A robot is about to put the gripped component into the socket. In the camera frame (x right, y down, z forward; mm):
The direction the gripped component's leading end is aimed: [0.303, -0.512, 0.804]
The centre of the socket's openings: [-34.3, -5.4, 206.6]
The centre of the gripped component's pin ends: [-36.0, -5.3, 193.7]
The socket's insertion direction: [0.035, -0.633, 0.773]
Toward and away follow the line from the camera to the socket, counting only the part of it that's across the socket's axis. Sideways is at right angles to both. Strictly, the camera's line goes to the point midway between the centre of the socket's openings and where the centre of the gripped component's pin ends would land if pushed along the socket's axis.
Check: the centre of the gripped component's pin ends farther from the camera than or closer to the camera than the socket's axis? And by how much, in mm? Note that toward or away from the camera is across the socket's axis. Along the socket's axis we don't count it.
7 mm closer
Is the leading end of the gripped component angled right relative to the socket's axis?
Yes
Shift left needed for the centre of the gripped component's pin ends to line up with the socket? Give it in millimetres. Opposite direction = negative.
-4
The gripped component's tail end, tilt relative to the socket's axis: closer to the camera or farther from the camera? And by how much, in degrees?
1 deg closer
